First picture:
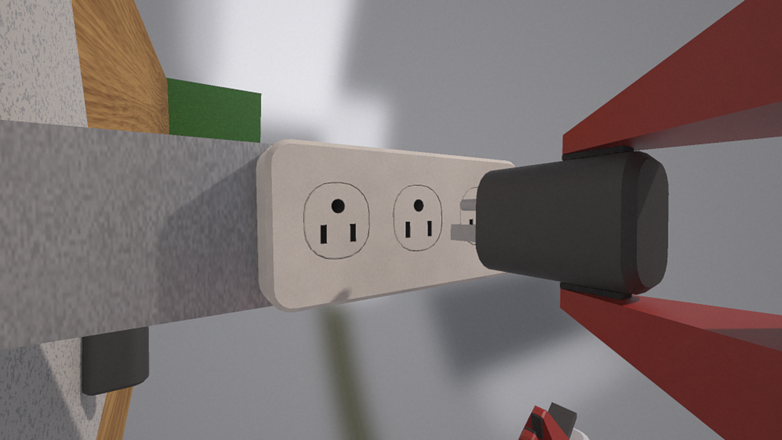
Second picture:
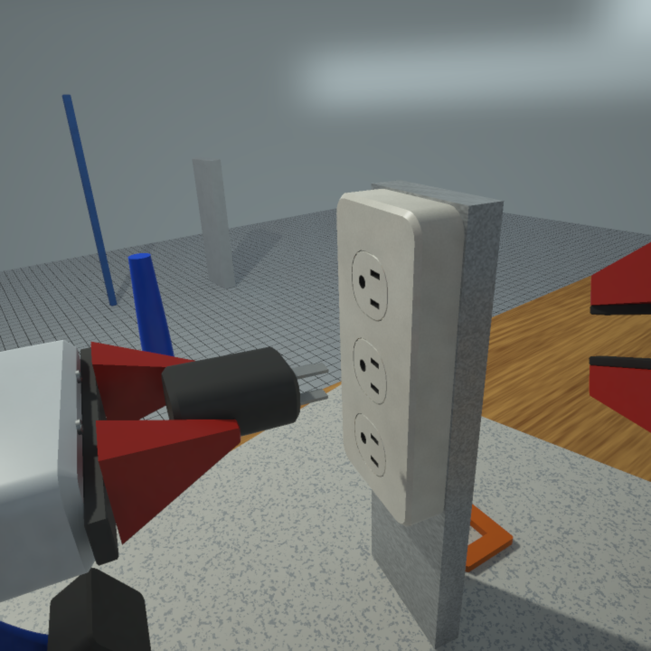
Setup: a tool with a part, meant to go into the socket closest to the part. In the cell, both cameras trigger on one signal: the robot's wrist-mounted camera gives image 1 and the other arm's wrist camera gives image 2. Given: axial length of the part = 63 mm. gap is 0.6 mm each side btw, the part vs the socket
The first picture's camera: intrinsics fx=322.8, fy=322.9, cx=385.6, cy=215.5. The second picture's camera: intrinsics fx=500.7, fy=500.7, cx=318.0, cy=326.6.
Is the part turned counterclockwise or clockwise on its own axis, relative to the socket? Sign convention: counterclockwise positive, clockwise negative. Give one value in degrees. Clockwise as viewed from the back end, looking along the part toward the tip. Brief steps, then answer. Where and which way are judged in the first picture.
Across its tip, its midline runs from (462, 239) to (463, 199)
Matched to the socket, that would run from (463, 239) to (462, 199)
So it's rolled about 2° clockwise
Answer: -2
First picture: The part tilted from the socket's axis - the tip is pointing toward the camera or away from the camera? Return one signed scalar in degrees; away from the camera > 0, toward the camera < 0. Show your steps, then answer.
Tip at (462, 219)
50 mm back along its center line: (595, 221)
If it were straight, that would be at (592, 221)
The difference has a component of 3.1 px away from the camera
At about 1.85 px/mm, that's 3.1 / 1.85 = 1.7 mm
Its back end leans asin(1.7 / 50) = 2° that way, so its tip points toward the camera
Answer: -2
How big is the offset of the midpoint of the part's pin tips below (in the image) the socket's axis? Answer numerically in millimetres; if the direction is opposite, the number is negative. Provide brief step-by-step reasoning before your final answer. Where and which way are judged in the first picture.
Tip at (462, 219), socket at (418, 218)
Gap along the axis ≈ 23.7 mm
Pushed straight in, it lands at (426, 218)
Its miss has a component of 0.4 px down in the image
Scale that way ≈ 2.13 px/mm
Offset = 0.4 / 2.13 = 0.2 mm
Answer: 0.2
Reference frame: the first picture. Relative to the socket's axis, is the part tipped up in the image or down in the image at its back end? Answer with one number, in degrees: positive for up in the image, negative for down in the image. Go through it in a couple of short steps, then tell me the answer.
Tip at (462, 219)
50 mm back along its center line: (595, 221)
If it were straight, that would be at (592, 221)
The difference has a component of 0.0 px down in the image
At about 3.56 px/mm, that's 0.0 / 3.56 = 0.0 mm
Its back end leans asin(0.0 / 50) = 0° that way
Answer: 0
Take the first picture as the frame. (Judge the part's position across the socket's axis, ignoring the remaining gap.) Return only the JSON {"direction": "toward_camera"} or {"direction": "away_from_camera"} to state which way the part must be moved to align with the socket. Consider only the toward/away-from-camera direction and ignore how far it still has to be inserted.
{"direction": "toward_camera"}
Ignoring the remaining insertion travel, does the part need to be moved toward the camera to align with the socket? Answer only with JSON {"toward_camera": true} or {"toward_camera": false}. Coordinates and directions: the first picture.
{"toward_camera": true}
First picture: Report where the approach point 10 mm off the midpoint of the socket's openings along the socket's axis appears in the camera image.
(432, 218)
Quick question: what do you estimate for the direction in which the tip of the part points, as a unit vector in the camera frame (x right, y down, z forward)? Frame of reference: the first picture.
[-0.55, -0.01, 0.84]
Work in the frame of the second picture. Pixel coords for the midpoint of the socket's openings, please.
(369, 371)
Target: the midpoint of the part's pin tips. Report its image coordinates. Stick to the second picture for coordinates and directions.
(320, 374)
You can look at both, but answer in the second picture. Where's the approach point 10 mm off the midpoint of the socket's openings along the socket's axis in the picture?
(349, 376)
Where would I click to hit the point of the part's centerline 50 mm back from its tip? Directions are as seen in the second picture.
(203, 400)
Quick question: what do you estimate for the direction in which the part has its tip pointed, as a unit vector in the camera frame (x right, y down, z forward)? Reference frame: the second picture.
[0.92, -0.17, 0.37]
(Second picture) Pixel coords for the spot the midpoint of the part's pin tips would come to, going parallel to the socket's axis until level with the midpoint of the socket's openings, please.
(369, 362)
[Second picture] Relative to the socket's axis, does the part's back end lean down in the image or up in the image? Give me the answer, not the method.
Up
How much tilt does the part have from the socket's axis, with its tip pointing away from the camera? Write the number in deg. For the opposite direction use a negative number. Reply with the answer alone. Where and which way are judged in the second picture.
1
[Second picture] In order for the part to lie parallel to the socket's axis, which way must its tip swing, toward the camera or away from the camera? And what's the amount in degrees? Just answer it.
Toward, 1°
